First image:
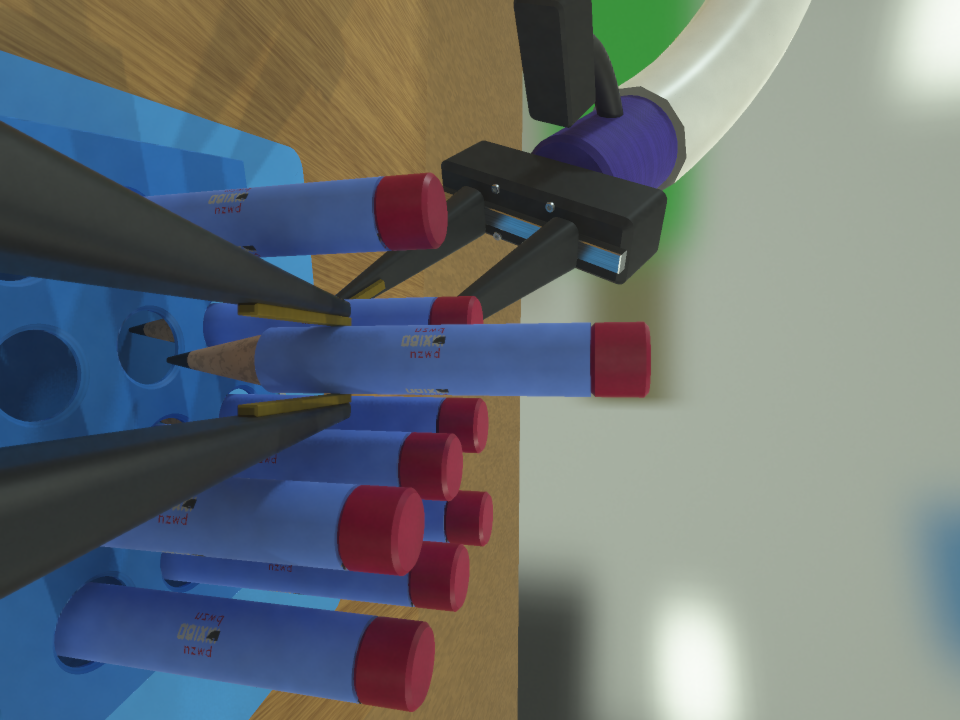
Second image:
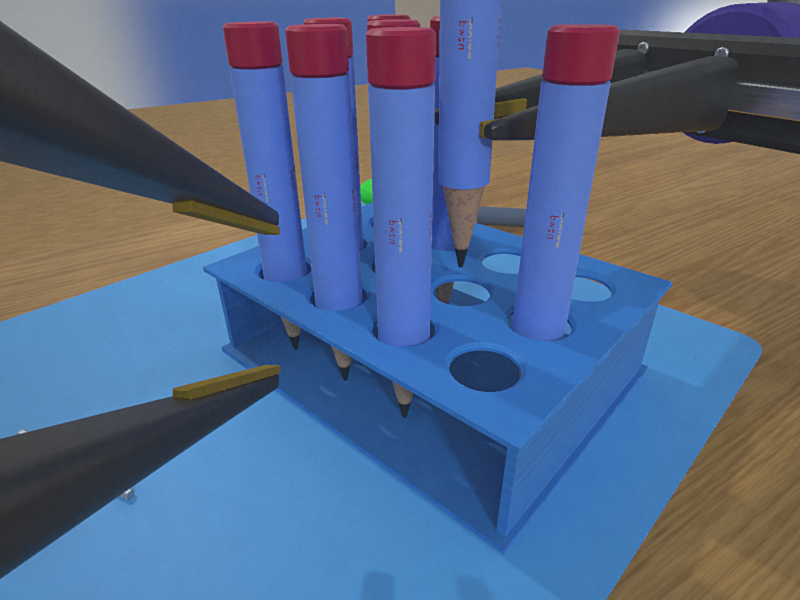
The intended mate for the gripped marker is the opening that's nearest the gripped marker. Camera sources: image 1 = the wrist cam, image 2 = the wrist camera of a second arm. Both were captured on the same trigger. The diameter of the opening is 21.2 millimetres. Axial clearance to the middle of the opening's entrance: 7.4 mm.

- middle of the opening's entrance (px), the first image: [153, 347]
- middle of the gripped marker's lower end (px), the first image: [168, 360]
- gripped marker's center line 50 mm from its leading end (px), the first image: [334, 360]
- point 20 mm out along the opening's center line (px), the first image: [213, 347]
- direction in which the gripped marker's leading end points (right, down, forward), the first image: [-0.98, 0.00, 0.22]
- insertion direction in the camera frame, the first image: [-0.97, 0.00, 0.24]
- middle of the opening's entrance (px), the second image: [461, 289]
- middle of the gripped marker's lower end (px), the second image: [460, 266]
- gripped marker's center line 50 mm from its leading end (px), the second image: [465, 128]
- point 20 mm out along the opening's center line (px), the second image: [464, 239]
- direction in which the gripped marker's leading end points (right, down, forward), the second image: [0.03, 0.85, 0.52]
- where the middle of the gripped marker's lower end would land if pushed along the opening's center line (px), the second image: [459, 283]
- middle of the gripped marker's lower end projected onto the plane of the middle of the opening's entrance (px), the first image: [146, 360]
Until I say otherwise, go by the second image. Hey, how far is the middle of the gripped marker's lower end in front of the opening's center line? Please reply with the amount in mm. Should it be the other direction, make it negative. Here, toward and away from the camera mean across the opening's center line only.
-4
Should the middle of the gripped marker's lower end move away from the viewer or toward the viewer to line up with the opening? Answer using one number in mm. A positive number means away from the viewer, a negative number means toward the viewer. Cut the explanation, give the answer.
-4
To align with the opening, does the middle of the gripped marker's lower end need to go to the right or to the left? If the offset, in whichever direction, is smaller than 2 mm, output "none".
none
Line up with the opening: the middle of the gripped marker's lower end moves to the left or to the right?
right
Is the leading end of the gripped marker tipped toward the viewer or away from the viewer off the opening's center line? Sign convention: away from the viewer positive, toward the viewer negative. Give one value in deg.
1
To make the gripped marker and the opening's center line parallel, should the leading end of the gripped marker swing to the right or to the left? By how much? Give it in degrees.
left, 1°
